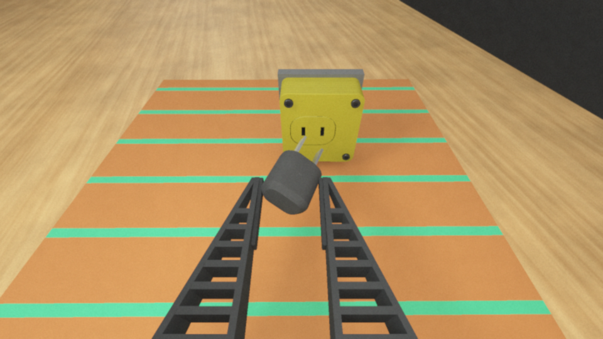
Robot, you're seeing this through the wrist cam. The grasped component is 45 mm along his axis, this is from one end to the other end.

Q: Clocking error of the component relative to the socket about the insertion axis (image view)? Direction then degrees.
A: CW 31 deg
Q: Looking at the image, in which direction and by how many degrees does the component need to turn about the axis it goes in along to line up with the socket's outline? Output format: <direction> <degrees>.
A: counterclockwise 31
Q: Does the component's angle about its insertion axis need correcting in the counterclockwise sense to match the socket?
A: Yes.
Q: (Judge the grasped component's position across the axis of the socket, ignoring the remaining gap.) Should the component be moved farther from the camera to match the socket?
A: Yes
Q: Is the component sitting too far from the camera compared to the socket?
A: No
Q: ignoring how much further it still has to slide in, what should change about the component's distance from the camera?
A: make it farther
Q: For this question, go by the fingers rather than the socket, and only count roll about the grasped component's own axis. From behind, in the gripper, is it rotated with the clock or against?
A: with
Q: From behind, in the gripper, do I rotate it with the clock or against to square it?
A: against
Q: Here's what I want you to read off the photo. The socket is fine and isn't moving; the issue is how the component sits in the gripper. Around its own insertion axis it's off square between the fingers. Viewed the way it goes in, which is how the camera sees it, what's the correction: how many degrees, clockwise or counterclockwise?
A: 31 degrees counterclockwise
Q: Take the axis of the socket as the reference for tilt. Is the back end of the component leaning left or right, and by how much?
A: Left, 21°
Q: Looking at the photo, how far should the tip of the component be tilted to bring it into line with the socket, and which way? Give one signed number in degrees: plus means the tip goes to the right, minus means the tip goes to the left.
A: -21°
